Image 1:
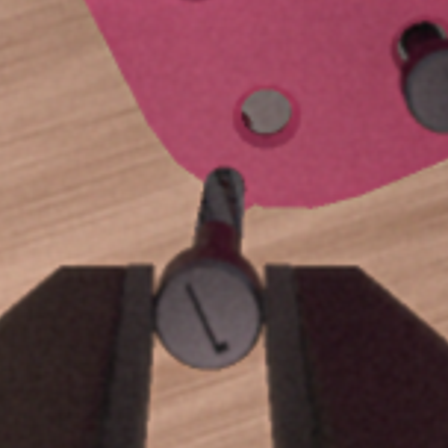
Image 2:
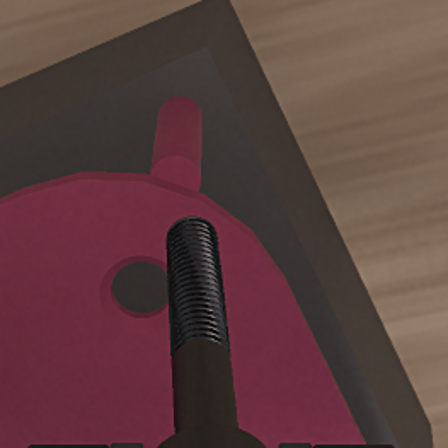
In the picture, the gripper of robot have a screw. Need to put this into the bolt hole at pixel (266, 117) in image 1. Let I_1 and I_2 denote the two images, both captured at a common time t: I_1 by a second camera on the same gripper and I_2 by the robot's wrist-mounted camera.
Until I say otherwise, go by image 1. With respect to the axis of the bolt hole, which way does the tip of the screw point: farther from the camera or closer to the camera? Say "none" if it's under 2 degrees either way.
Farther
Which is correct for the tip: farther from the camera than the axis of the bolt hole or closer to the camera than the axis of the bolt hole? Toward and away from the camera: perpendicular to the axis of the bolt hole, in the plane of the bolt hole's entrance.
Farther
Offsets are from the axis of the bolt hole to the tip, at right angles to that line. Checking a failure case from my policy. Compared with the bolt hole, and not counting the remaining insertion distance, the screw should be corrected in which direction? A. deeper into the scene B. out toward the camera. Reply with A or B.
B
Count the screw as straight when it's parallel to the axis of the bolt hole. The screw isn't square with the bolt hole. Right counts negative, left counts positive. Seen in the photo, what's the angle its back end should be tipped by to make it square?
-2°
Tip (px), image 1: (224, 186)
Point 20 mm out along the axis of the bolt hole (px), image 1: (277, 202)
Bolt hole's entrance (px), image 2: (141, 294)
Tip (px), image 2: (191, 237)
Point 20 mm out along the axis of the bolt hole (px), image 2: (128, 404)
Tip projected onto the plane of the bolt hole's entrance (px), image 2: (192, 224)
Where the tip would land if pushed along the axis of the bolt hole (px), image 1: (224, 173)
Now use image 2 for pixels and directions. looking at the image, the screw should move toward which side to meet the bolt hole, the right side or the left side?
the left side
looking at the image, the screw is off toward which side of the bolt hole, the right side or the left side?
the right side
